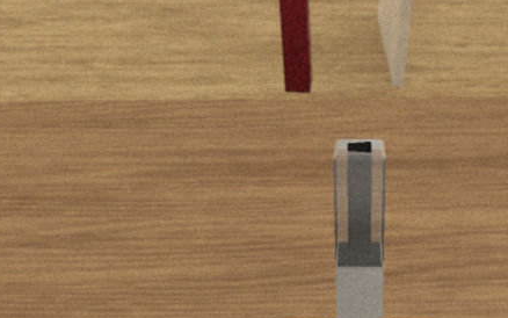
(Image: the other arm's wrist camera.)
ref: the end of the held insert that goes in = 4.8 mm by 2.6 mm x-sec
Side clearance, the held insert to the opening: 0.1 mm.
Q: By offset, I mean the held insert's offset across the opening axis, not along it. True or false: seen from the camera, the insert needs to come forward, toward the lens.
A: False
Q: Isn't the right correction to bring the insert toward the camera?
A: No
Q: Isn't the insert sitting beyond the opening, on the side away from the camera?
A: No
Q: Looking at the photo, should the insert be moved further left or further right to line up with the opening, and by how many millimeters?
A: Further right, 6.4 mm
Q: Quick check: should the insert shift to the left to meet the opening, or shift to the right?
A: It should shift to the right.
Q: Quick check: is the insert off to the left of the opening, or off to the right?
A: It's off to the left.
